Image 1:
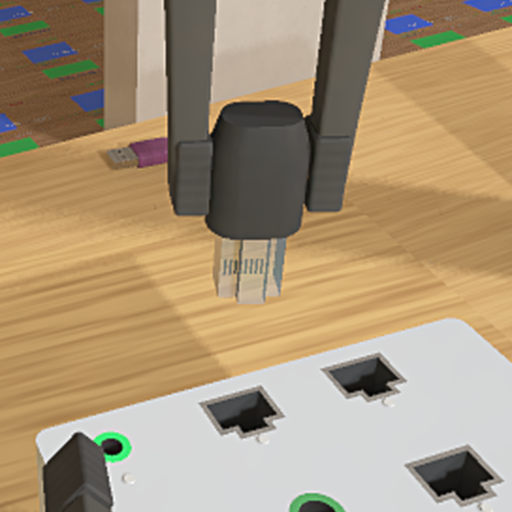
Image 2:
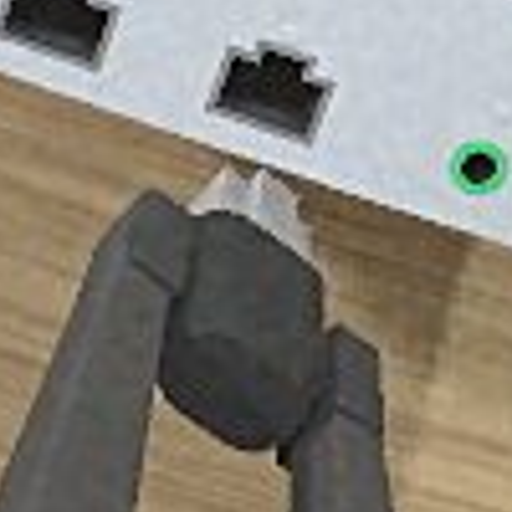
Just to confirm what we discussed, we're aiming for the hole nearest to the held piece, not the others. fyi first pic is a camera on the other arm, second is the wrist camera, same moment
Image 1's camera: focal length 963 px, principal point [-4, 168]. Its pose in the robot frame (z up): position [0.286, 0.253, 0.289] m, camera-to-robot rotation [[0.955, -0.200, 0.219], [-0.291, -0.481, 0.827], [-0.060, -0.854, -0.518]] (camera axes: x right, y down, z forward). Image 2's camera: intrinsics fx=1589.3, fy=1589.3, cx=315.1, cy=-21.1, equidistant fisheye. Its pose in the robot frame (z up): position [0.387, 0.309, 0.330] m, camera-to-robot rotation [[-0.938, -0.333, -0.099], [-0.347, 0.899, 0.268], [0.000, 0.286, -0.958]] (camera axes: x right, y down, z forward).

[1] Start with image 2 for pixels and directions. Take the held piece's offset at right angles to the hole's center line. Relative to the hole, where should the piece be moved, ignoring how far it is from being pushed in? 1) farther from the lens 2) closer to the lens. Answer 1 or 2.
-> 2

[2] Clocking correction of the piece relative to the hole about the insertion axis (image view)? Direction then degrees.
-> CCW 19 deg

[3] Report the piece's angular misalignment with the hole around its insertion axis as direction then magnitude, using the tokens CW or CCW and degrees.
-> CW 19

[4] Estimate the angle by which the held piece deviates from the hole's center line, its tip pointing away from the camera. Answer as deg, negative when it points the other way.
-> 0
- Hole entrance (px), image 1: [241, 410]
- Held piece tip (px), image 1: [245, 286]
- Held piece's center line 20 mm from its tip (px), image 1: [253, 199]
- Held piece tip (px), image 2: [249, 216]
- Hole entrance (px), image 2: [270, 96]
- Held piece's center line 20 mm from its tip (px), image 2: [241, 301]
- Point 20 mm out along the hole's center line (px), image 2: [265, 158]
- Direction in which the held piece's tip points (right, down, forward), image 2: [0.00, -0.29, 0.96]
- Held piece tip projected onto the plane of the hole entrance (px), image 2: [258, 118]
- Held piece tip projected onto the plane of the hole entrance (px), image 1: [235, 398]

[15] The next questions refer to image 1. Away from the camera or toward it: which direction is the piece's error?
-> Away from the camera.
